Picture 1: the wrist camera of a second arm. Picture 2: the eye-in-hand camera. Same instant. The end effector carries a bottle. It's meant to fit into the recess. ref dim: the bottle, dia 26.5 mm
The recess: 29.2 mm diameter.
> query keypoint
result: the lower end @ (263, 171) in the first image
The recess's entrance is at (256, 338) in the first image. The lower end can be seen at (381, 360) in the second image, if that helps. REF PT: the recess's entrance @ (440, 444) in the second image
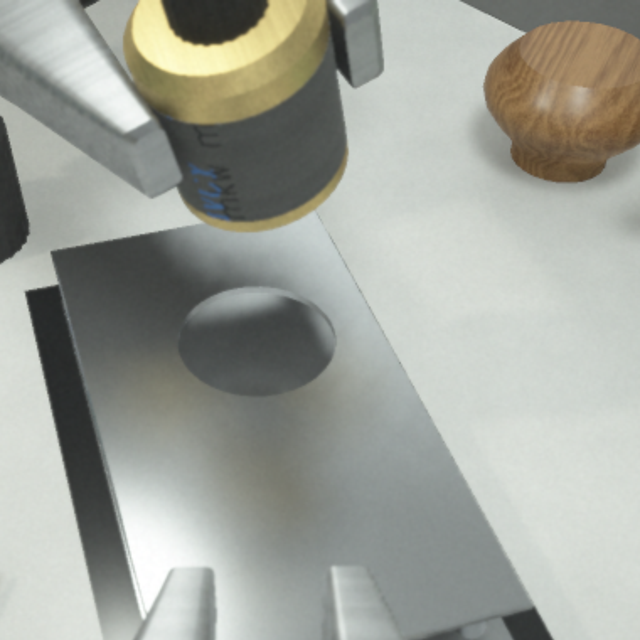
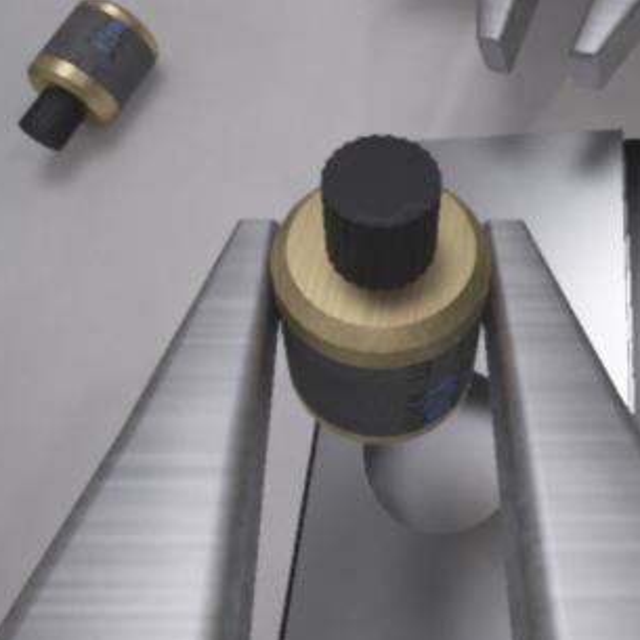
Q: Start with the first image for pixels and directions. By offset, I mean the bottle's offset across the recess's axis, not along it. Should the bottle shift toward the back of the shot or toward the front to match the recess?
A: Toward the back
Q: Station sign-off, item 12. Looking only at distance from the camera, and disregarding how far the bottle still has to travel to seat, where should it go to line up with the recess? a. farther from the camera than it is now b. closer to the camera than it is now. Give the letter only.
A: a
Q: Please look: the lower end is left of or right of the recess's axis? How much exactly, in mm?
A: right, 1.3 mm
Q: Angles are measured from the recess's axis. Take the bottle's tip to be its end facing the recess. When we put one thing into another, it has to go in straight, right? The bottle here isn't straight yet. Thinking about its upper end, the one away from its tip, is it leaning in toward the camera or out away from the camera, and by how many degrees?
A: In toward the camera, 13 degrees.
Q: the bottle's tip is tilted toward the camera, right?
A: no
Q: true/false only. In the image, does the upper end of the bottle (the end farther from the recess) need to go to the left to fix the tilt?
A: false
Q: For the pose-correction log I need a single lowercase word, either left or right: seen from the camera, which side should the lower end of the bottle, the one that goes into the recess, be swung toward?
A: left
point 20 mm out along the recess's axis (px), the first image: (256, 249)
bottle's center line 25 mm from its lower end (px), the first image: (224, 31)
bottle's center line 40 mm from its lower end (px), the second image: (381, 181)
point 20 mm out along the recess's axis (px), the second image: (411, 408)
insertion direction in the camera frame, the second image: [0.28, 0.54, 0.79]
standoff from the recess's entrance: 35.7 mm
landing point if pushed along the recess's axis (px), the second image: (436, 433)
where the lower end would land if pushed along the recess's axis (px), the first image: (263, 344)
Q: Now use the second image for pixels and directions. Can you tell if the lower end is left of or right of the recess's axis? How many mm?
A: left, 0.5 mm
